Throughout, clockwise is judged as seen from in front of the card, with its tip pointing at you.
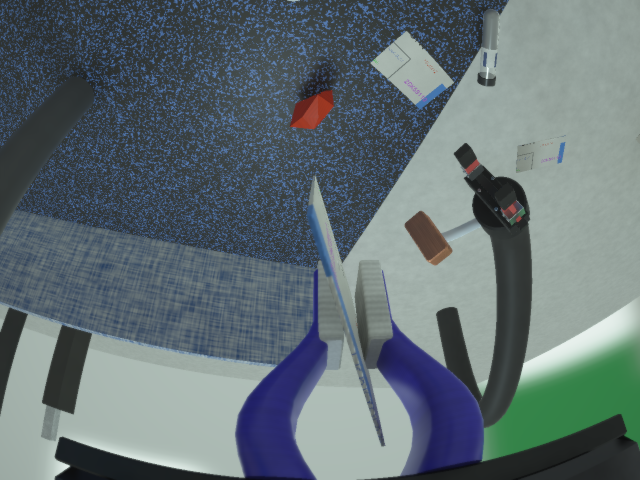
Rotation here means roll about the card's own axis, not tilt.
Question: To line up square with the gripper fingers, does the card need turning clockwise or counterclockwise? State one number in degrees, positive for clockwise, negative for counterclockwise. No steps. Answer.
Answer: -17
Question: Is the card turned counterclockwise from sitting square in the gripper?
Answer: no
